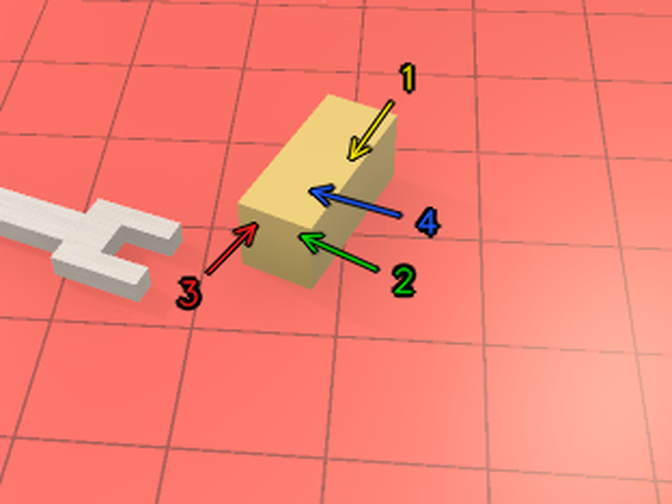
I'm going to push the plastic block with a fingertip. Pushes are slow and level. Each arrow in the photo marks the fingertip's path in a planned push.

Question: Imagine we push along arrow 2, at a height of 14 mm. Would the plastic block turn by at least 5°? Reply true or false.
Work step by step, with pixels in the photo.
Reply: The push goes from (376, 269) to (302, 236).
In the photo, it goes mostly left.
The center of mass is at (320, 188). Projected to the push's height, it's at (320, 194).
The push's line passes below the center of mass.
Pushing left, below the center of mass, turns it clockwise.
Answer: true
